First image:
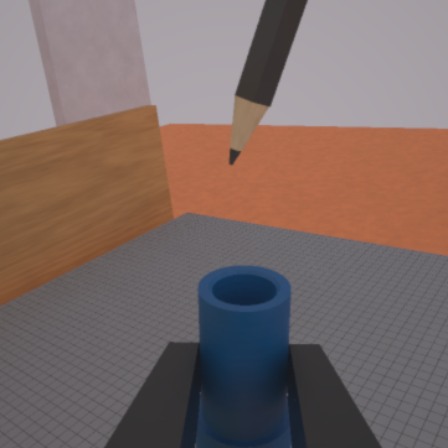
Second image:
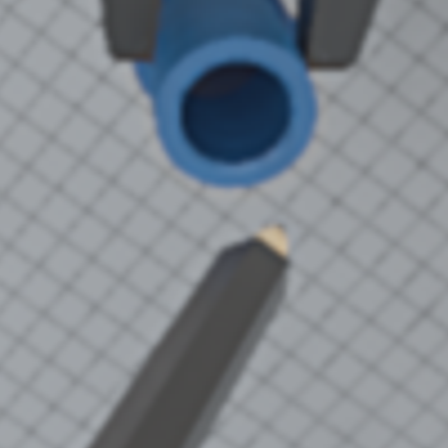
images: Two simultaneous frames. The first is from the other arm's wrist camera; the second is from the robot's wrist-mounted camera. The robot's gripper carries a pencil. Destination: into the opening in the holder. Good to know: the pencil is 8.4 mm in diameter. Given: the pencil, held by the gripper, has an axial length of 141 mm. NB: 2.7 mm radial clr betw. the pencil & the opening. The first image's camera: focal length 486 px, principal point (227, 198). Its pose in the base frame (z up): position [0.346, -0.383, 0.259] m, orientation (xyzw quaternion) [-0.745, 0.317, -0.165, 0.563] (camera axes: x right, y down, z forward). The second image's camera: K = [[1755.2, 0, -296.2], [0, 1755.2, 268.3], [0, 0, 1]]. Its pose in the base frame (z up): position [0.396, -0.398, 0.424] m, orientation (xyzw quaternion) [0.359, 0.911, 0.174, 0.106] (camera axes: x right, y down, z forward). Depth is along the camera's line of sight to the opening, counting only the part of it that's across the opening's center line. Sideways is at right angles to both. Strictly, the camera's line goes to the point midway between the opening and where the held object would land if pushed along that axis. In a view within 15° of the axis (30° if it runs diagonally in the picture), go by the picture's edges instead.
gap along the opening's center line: 25.5 mm
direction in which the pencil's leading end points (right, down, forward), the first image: [-0.31, 0.90, 0.30]

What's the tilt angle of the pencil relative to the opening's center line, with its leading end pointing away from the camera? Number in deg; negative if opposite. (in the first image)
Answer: -1.0

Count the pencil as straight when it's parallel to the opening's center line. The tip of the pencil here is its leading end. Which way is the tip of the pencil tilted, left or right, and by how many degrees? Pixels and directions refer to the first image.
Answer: Left, 18.3 degrees

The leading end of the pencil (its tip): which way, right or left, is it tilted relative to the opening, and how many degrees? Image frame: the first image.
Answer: Left, 18.3°
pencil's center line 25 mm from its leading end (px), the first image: (271, 43)
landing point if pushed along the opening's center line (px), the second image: (255, 155)
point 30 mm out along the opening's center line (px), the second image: (264, 196)
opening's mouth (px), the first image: (244, 286)
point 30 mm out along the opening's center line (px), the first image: (245, 148)
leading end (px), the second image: (280, 227)
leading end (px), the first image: (230, 164)

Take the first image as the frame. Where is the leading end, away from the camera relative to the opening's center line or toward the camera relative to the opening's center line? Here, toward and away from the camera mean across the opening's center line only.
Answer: away

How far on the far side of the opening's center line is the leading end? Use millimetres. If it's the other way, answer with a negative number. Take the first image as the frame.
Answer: 5.2
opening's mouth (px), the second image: (235, 115)
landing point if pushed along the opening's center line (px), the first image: (231, 274)
